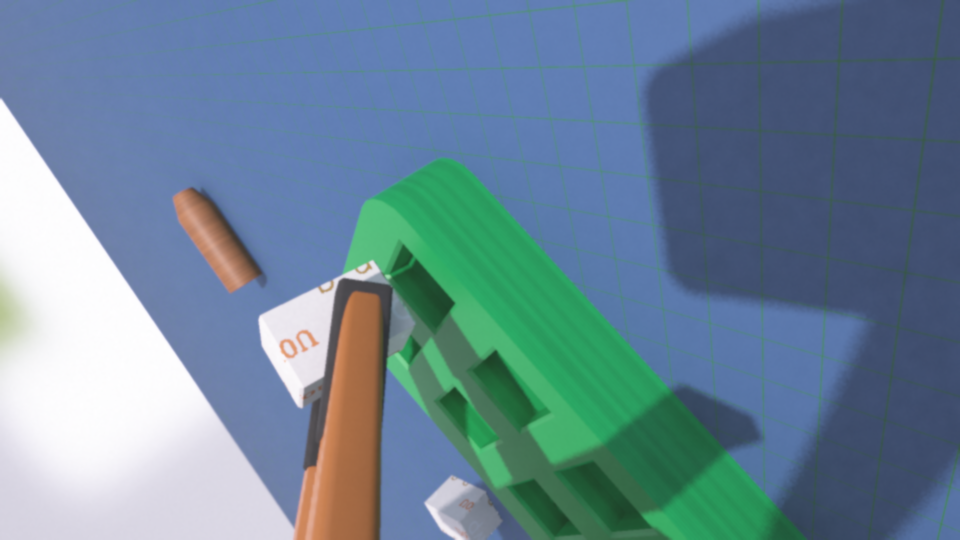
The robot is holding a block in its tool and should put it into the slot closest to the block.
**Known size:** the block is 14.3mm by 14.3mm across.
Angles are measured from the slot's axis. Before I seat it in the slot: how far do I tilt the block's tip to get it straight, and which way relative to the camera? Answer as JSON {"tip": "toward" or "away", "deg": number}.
{"tip": "away", "deg": 3}
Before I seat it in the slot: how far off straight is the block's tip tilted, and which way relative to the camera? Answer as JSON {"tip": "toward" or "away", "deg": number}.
{"tip": "toward", "deg": 3}
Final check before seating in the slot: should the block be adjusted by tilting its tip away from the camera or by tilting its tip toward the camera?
It should be adjusted by tilting its tip 3° away from the camera.
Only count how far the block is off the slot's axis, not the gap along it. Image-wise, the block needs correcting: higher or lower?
Lower
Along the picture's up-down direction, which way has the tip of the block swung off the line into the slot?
Downward
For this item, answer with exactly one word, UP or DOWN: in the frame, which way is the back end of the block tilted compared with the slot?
UP
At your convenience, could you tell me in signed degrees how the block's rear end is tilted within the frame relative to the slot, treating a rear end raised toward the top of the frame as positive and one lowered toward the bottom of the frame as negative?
+8°
